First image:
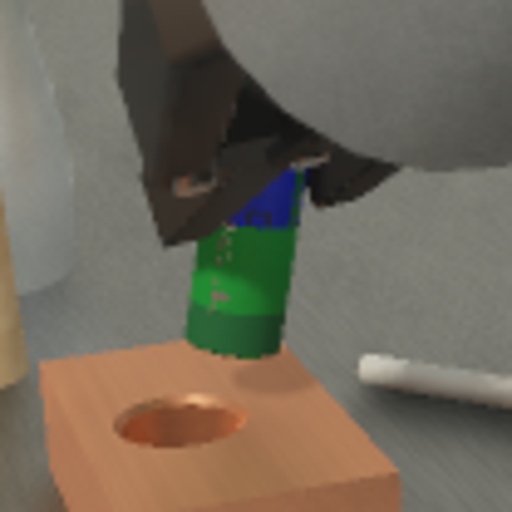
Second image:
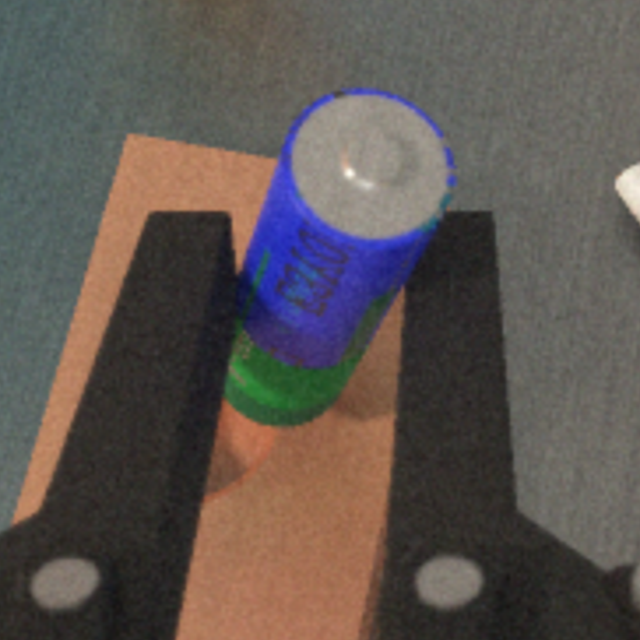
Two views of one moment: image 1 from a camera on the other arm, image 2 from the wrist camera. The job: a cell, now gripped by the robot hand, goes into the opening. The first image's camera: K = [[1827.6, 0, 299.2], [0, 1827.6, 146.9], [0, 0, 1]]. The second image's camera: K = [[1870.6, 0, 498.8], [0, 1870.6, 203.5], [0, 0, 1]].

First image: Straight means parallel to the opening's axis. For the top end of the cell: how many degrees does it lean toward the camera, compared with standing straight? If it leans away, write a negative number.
-2.9°

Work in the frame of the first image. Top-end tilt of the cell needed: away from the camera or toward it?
The top end needs tilting 2.9° toward the camera.

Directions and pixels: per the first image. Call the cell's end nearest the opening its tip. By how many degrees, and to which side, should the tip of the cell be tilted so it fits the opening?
11.6° to the right

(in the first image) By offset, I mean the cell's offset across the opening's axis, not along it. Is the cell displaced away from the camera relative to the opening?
Yes

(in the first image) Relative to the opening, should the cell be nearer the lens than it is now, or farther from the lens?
Nearer
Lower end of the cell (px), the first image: (232, 344)
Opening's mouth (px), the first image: (180, 420)
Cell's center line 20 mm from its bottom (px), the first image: (251, 212)
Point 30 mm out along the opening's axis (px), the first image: (166, 220)
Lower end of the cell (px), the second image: (280, 362)
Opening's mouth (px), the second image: (186, 418)
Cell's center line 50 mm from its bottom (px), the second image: (370, 165)
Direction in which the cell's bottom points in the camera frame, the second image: [-0.25, 0.39, 0.88]
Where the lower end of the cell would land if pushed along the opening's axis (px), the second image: (284, 390)
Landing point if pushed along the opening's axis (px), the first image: (235, 397)

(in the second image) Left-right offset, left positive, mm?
-10.8 mm

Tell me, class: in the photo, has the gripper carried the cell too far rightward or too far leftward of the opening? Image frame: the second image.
It has carried it too far rightward.
